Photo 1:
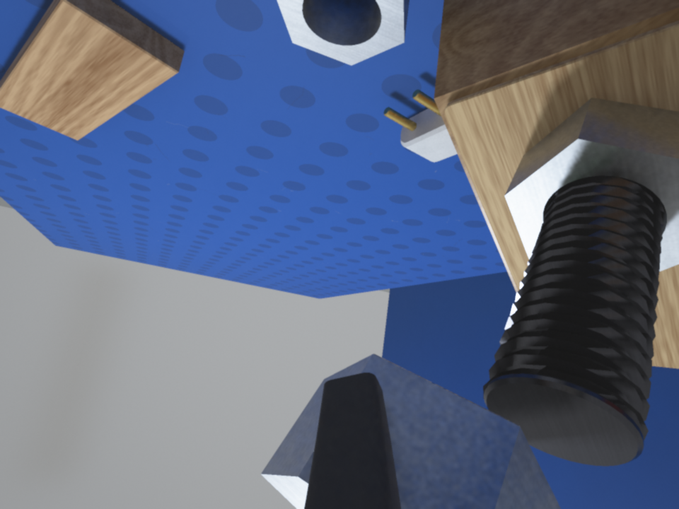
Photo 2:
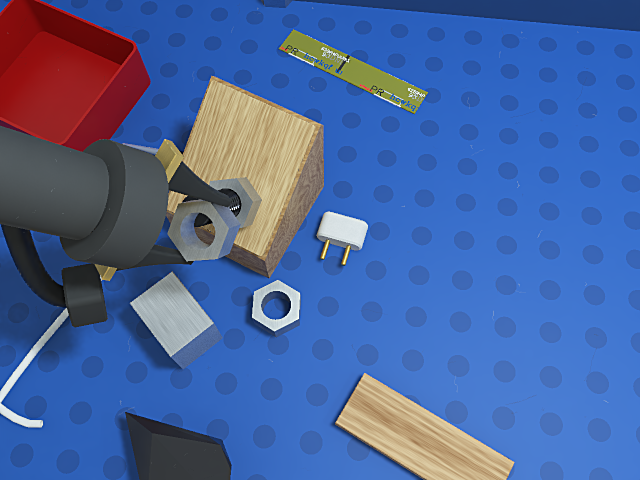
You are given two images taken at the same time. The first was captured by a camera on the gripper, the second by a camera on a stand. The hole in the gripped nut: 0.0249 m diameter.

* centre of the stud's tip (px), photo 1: (554,425)
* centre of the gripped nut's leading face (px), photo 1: (429,435)
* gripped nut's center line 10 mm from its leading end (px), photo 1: (405,489)
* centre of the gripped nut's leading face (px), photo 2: (210,226)
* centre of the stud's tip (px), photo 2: (194,210)
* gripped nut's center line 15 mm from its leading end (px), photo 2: (201,230)
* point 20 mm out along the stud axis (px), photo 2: (181,213)
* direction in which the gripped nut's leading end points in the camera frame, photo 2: [0.26, -0.16, 0.95]
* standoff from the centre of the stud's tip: 8 mm
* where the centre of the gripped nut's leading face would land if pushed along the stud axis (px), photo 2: (216,225)
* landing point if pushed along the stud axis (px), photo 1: (445,394)
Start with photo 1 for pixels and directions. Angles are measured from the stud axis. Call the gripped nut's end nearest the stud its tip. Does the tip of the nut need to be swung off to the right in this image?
No.
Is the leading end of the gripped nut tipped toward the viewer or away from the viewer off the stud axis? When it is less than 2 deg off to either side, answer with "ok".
ok
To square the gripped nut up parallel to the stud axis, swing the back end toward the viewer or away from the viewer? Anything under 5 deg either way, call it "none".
none
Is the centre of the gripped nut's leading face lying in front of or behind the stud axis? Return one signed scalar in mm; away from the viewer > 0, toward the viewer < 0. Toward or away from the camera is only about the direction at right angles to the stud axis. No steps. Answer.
6
